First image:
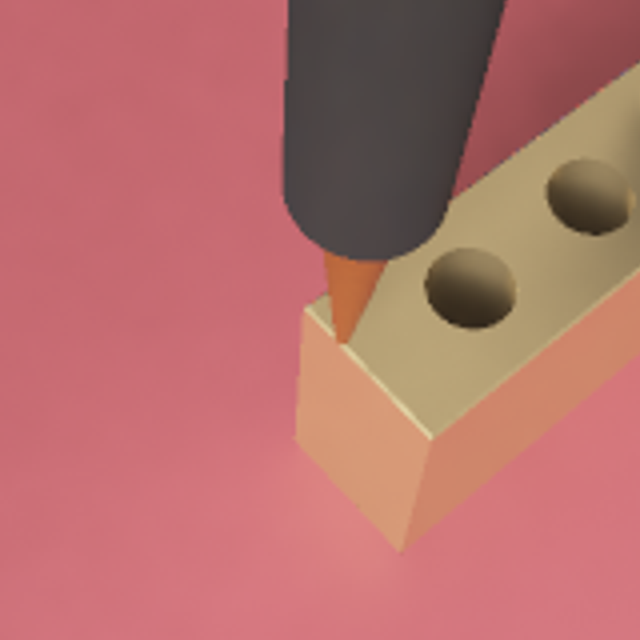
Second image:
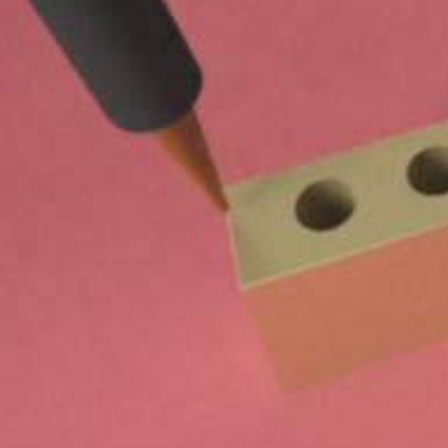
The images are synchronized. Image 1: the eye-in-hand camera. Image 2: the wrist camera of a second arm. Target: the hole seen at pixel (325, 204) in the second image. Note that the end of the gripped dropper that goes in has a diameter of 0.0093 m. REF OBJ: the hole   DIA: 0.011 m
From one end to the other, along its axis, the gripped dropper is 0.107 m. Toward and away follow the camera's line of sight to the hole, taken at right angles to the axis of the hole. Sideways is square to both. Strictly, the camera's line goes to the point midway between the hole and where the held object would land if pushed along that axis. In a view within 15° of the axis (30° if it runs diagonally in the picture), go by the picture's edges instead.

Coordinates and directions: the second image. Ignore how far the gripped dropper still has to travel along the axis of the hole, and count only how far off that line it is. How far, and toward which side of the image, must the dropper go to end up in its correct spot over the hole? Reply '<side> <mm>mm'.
right 16.3mm

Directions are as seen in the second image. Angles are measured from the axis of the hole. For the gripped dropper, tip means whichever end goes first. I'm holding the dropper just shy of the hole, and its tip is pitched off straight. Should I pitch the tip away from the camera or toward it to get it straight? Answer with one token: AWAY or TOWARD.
TOWARD

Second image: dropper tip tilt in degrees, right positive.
5
